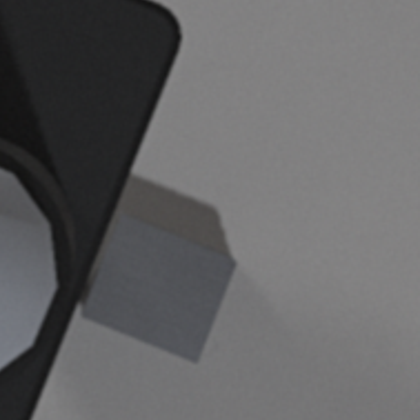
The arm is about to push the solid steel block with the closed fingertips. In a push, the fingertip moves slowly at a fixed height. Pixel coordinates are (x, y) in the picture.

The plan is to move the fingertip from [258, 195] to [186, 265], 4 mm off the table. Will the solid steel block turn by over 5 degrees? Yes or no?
Yes
